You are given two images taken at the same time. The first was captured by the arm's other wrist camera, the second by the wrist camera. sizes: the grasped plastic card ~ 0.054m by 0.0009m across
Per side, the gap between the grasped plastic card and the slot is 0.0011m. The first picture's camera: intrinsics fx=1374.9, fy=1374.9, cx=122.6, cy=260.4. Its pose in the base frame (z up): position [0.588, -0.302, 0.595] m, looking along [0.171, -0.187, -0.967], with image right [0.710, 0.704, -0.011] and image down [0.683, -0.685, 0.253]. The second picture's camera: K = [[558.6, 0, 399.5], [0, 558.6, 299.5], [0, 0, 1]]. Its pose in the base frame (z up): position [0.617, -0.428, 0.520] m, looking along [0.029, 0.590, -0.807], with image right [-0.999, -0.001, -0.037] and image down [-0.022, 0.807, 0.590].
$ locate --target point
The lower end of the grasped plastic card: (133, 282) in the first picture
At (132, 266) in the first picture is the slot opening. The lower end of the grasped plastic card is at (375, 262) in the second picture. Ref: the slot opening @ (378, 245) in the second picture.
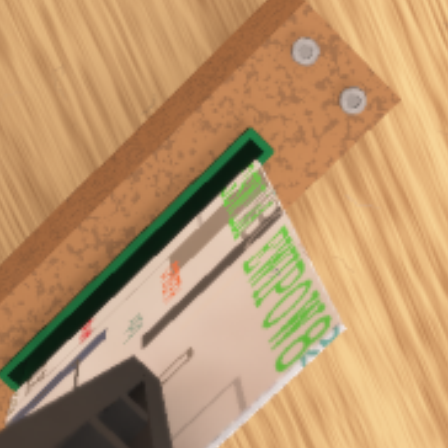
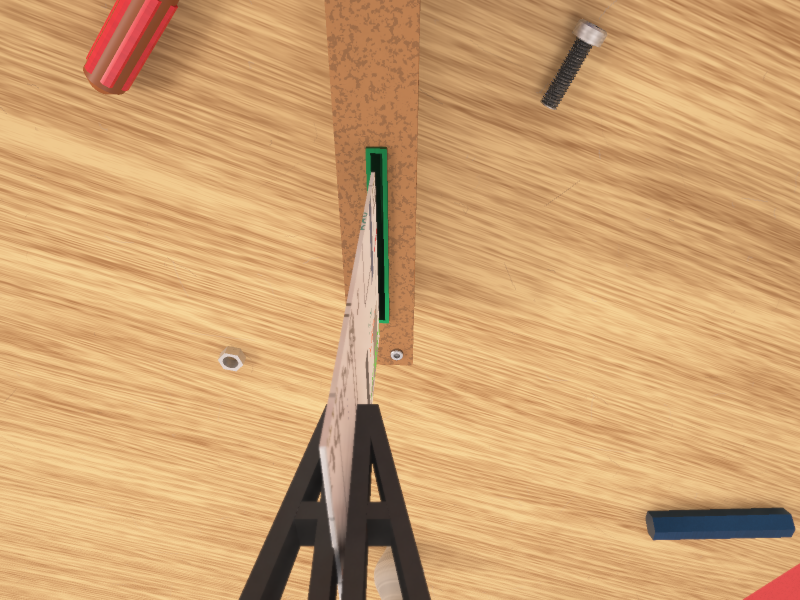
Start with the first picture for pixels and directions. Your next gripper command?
It's lined up and straight, so push it straight in.

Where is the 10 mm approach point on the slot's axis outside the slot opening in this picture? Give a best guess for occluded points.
(132, 282)

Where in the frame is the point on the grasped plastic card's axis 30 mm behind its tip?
(133, 340)

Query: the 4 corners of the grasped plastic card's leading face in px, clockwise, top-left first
(17, 390), (249, 165), (253, 169), (22, 393)

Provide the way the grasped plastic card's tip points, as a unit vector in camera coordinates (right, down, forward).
[0.00, -0.25, 0.97]

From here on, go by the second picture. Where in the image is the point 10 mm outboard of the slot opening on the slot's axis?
(376, 263)

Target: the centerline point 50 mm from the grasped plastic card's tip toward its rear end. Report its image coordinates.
(358, 391)

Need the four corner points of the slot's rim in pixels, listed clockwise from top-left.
(370, 153), (382, 153), (385, 320), (375, 320)

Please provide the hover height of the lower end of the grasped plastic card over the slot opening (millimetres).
9.3 mm

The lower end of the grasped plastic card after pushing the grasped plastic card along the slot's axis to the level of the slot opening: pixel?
(378, 245)

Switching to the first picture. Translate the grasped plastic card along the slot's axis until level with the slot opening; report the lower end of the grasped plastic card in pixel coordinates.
(133, 266)

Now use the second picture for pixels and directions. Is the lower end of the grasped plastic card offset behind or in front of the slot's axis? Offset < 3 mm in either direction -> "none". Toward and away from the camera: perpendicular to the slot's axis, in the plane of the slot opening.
none
